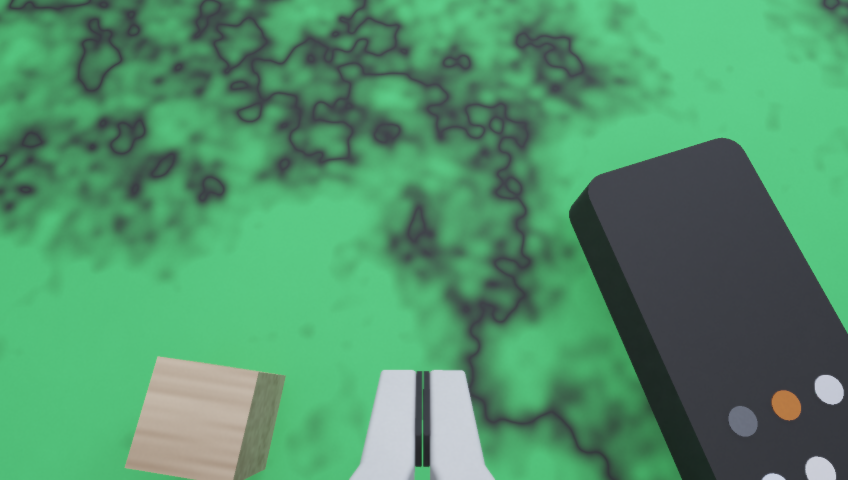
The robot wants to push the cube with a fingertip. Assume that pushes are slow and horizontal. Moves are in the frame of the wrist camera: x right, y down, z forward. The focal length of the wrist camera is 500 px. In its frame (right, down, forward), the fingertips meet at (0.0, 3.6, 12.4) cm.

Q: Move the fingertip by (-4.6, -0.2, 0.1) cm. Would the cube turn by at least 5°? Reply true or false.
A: true

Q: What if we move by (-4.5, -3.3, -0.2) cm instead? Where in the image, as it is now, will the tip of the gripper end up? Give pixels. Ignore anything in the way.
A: (236, 252)

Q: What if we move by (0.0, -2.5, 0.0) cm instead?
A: (422, 286)
